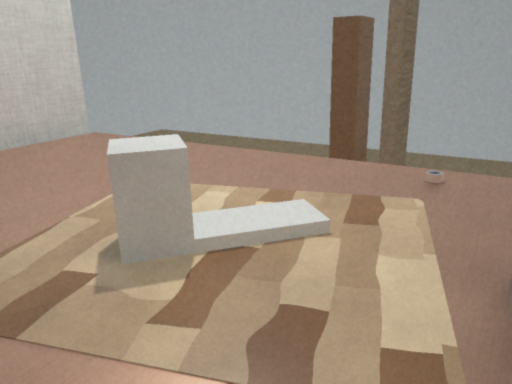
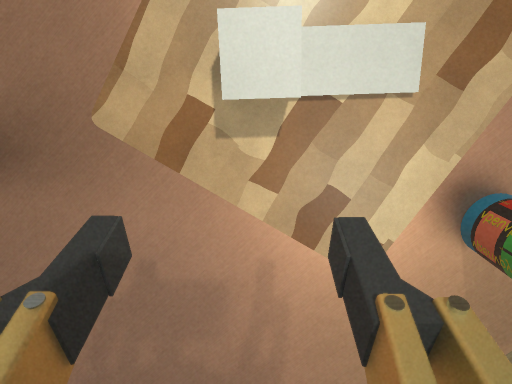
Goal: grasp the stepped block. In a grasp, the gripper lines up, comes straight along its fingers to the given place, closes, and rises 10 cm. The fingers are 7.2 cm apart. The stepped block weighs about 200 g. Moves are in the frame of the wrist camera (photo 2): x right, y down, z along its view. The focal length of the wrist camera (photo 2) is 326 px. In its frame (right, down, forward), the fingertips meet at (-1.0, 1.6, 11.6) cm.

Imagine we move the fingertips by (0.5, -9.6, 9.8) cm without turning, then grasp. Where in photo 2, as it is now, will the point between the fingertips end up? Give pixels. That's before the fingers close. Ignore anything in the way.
(249, 69)

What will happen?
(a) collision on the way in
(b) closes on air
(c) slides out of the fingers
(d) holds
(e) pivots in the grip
d

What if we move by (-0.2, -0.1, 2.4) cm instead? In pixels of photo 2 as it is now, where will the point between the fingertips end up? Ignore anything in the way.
(227, 227)

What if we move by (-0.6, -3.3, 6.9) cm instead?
(228, 161)
